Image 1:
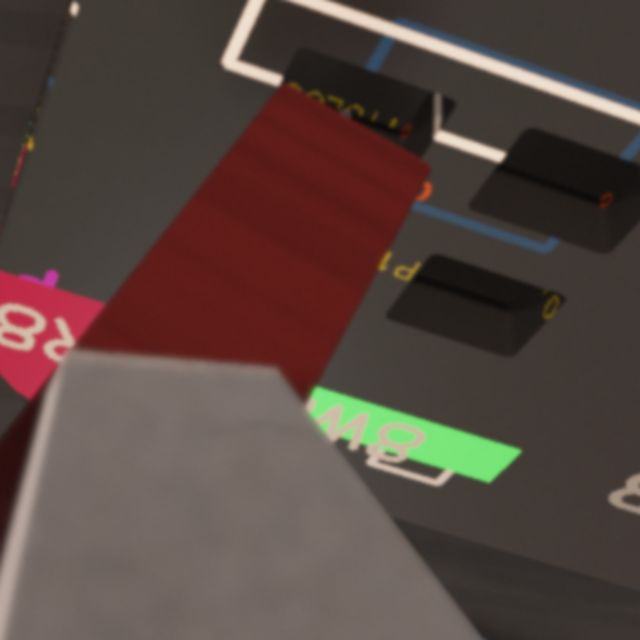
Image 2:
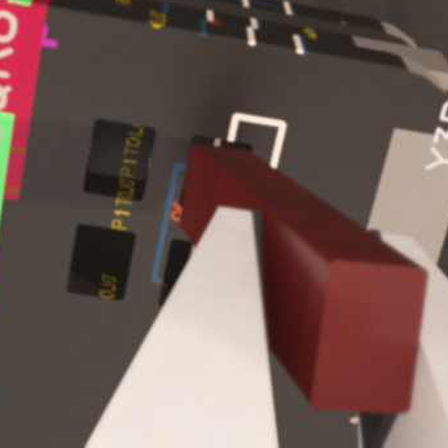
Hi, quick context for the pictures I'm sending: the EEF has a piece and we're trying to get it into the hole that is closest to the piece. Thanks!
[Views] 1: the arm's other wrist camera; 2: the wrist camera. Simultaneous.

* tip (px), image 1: [330, 172]
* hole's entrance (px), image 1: [352, 119]
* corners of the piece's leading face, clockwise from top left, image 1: [281, 80], [434, 166], [375, 259], [233, 178]
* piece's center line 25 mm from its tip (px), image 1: [221, 339]
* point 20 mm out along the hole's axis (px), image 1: [338, 298]
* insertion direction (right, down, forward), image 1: [0.16, -0.81, 0.57]
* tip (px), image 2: [215, 188]
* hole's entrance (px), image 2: [215, 176]
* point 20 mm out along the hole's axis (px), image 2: [217, 242]
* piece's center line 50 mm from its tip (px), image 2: [317, 286]
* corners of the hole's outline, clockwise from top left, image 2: [192, 134], [253, 144], [237, 217], [177, 207]
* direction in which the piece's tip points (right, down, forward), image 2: [-0.22, 0.01, 0.97]
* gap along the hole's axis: 6.6 mm
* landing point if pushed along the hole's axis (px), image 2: [214, 168]
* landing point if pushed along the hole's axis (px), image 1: [334, 117]

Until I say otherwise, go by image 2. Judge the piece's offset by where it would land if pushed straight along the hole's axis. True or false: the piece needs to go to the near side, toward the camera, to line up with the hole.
False

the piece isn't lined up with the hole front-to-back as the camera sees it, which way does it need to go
back, away from the camera

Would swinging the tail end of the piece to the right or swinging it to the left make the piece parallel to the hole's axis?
left

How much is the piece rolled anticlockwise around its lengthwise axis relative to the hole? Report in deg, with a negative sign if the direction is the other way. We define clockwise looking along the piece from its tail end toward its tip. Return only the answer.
0.3

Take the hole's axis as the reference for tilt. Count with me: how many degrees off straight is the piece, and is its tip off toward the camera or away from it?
16.7 degrees, away from the camera.

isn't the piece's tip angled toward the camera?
no
